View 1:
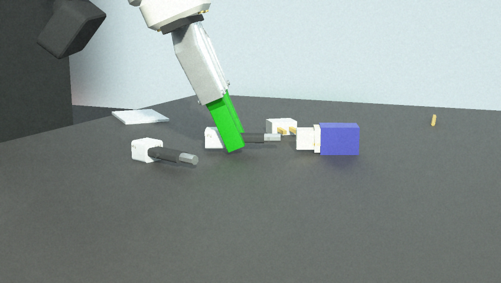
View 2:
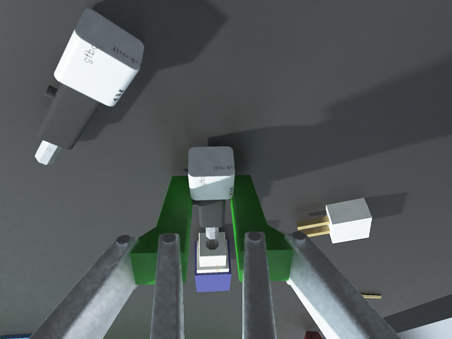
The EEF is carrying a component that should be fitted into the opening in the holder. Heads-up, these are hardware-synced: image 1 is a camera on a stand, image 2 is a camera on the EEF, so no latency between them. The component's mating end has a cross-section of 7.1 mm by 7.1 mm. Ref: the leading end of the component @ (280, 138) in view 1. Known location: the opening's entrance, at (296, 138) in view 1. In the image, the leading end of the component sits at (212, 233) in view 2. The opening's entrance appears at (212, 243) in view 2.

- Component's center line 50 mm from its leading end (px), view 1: (221, 137)
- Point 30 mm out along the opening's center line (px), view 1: (260, 138)
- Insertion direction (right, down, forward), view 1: [1.00, 0.01, -0.04]
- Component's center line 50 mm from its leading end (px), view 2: (211, 180)
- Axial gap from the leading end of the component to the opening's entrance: 13.2 mm
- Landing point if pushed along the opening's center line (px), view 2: (212, 244)
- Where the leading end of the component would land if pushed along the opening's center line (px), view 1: (296, 138)

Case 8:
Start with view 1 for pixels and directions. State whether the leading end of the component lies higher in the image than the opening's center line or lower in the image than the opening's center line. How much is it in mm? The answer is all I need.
Higher, 0.2 mm
